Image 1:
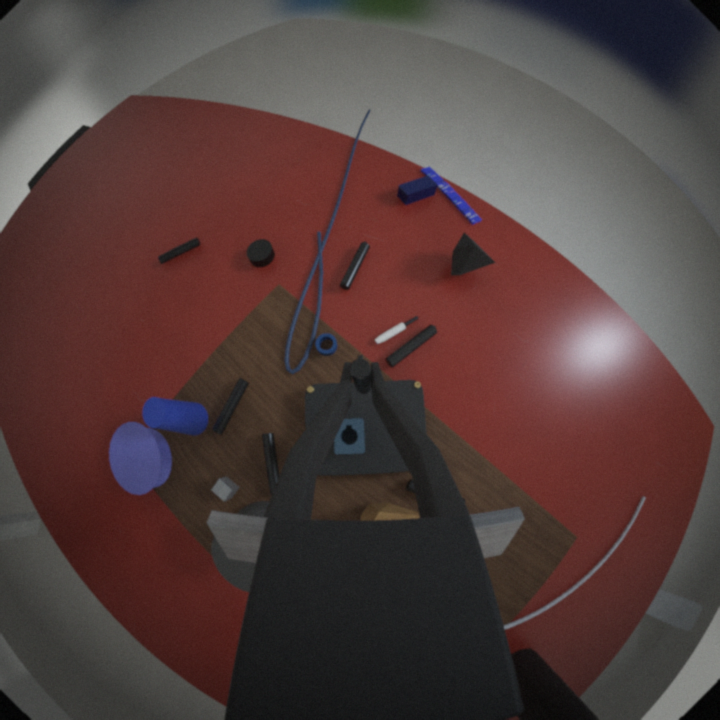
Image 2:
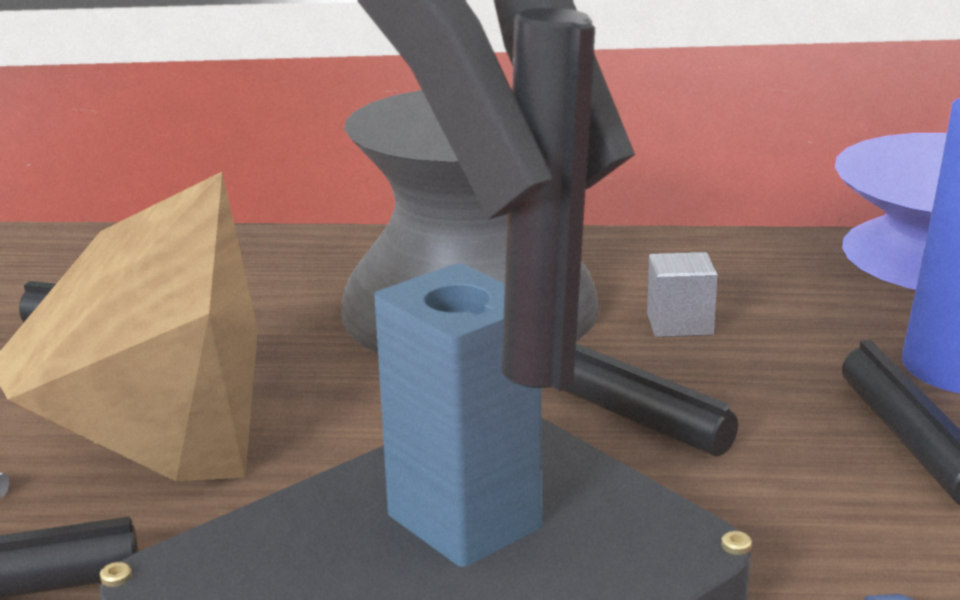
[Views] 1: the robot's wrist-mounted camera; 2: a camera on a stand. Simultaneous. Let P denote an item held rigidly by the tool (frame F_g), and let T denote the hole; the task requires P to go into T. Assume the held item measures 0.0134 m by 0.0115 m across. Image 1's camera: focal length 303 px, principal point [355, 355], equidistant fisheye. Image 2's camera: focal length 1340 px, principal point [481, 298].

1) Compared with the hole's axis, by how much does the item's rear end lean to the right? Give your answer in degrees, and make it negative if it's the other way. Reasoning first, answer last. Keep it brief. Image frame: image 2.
Tip at [536, 373]
50 mm back along its center line: [550, 76]
If it were straight, that would be at [534, 79]
The difference has a component of 16.5 px to the right
At about 6.67 px/mm, that's 16.5 / 6.67 = 2.5 mm
Its rear end leans asin(2.5 / 50) = 3° that way, so its tip points to the left
Final answer: 3

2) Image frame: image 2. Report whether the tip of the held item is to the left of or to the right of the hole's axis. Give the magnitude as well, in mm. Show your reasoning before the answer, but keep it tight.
Tip at [536, 373], hole at [457, 297]
Gap along the axis ≈ 2.6 mm
Pushed straight in, it lands at [536, 387]
Its miss has a component of 77.0 px to the right
Scale that way ≈ 5.62 px/mm
Offset = 77.0 / 5.62 = 13.7 mm
Final answer: Right, 13.7 mm

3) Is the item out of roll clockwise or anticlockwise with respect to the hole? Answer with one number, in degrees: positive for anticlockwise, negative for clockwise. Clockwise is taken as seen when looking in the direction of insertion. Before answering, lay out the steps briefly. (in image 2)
Across its tip, its midline runs from [511, 381] to [559, 366]
Matched to the hole, that would run from [512, 382] to [559, 365]
So it's rolled about 2° clockwise
Final answer: -2

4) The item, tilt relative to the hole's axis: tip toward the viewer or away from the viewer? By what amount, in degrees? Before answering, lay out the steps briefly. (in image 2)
Tip at [536, 373]
50 mm back along its center line: [550, 76]
If it were straight, that would be at [534, 79]
The difference has a component of 3.3 px away from the viewer
At about 1.89 px/mm, that's 3.3 / 1.89 = 1.7 mm
Its rear end leans asin(1.7 / 50) = 2° that way, so its tip points toward the viewer
Final answer: Toward, 2 degrees

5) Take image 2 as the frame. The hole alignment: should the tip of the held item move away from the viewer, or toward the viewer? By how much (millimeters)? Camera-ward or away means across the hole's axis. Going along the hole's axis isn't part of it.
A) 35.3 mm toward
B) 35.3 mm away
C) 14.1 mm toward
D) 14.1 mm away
B

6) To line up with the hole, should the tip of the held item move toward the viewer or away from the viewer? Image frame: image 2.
Away
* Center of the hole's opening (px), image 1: [349, 436]
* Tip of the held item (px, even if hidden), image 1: [363, 386]
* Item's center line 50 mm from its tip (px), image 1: [360, 372]
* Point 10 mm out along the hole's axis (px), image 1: [348, 436]
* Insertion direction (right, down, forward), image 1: [0.00, 0.26, 0.97]
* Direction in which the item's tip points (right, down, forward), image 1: [0.06, 0.26, 0.96]
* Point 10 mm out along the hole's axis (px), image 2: [455, 249]
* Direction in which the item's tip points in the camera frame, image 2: [-0.03, 0.92, 0.40]
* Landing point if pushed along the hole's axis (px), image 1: [363, 386]

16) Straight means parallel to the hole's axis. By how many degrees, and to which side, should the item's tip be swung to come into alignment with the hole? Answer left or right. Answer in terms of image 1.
3 degrees, left

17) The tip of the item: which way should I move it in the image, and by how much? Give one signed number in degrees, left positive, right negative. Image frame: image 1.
3°
